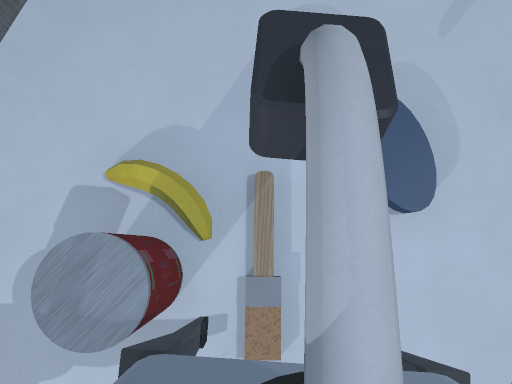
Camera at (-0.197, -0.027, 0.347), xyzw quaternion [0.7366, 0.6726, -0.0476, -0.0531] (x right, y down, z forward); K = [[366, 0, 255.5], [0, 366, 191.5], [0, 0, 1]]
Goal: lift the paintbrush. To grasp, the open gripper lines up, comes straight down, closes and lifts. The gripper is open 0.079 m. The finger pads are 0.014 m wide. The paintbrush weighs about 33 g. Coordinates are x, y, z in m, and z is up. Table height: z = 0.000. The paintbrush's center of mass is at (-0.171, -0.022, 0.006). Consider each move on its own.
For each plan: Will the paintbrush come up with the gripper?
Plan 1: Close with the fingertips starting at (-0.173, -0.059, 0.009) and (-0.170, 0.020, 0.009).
Yes
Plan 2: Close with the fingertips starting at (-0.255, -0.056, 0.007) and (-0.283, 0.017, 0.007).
No
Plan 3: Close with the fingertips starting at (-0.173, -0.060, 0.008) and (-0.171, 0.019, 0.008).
Yes
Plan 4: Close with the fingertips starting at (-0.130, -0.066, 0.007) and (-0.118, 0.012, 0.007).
Yes
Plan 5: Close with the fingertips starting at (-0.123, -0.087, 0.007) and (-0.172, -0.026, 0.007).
No
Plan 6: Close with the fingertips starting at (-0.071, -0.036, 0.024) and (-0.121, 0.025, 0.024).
No
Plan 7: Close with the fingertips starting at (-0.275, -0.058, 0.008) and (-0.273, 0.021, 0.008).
No
